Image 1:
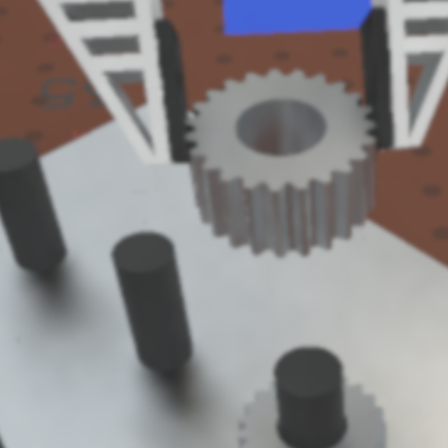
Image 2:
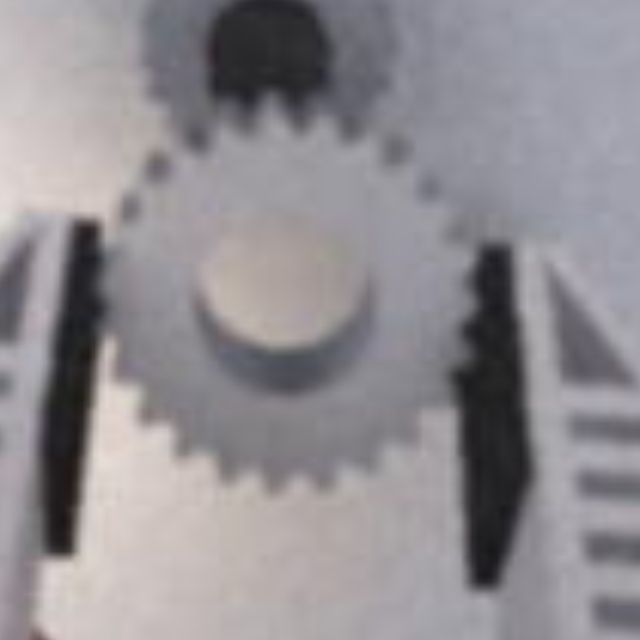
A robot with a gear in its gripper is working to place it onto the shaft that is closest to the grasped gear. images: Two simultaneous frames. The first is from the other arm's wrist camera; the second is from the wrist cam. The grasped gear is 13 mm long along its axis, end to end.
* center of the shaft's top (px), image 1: [308, 370]
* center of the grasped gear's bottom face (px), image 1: [285, 195]
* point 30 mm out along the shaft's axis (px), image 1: [300, 235]
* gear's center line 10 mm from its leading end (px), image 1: [282, 142]
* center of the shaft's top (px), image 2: [269, 77]
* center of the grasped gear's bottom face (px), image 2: [283, 264]
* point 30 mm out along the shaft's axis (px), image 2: [273, 148]
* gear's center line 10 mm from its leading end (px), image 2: [285, 295]
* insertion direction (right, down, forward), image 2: [0.02, -0.09, 1.00]
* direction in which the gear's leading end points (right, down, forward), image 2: [0.02, -0.03, 1.00]
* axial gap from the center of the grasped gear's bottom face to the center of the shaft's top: 31 mm
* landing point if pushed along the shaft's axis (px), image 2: [277, 171]
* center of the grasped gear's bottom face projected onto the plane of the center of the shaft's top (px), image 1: [296, 334]

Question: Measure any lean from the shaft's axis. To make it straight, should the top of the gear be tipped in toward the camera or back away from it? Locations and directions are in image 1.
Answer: It should be tipped 4 degrees back away from the camera.

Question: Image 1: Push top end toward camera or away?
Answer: away

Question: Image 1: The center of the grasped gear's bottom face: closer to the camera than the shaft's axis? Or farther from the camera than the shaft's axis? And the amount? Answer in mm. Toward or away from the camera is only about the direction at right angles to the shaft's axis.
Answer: 9 mm farther

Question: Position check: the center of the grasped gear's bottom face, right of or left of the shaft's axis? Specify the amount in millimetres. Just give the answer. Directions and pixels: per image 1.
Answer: 2 mm left
